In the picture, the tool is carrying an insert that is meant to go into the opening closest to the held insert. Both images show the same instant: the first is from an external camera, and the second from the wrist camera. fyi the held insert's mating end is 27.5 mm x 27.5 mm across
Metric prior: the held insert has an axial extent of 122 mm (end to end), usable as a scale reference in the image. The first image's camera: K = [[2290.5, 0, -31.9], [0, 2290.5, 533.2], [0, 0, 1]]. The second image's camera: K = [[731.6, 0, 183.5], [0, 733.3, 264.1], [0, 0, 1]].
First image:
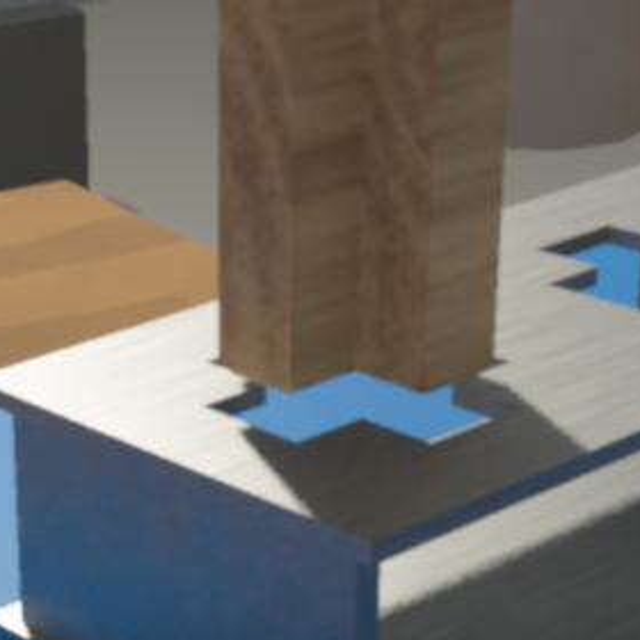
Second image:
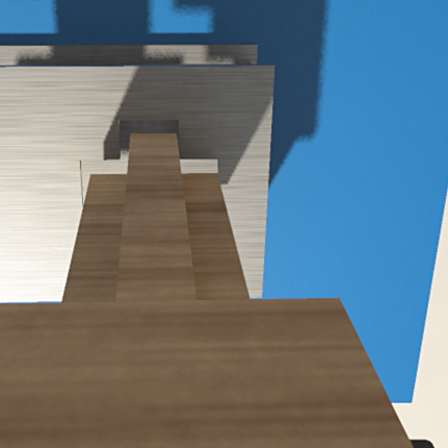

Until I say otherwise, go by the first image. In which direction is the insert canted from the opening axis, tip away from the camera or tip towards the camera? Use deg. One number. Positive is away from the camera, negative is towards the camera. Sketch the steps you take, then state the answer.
Tip at [352, 352]
30 mm back along its center line: [360, 53]
If it were straight, that would be at [360, 53]
The difference has a component of 0.0 px away from the camera
At about 2.46 px/mm, that's 0.0 / 2.46 = 0.0 mm
Its rear end leans asin(0.0 / 30) = 0° that way
Final answer: 0
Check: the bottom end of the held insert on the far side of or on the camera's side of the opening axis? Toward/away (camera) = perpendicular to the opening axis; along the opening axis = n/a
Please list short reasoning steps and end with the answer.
The first image: tip at [352, 352], opening at [358, 383]
The second image: tip at [154, 192], opening at [150, 187]
Let g be the gap along the axis, d the offset away from the first image's camera, and s the offset to the right in the first image
s ≈ -0.7 mm
In the first image it looks 3.1 mm out along the axis: 0.93 g + 0.36 d = 3.1
In the second image it looks 1.0 mm across the axis (right is positive): -0.72 d - 0.69 s = 1.0
Solving: g = 3.6 mm, d = -0.7 mm
Final answer: camera's side
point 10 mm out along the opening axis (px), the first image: [361, 288]
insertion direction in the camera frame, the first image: [0.05, 0.91, 0.42]
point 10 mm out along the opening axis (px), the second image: [149, 203]
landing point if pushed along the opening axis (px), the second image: [154, 187]
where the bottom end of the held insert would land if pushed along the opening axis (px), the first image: [352, 386]
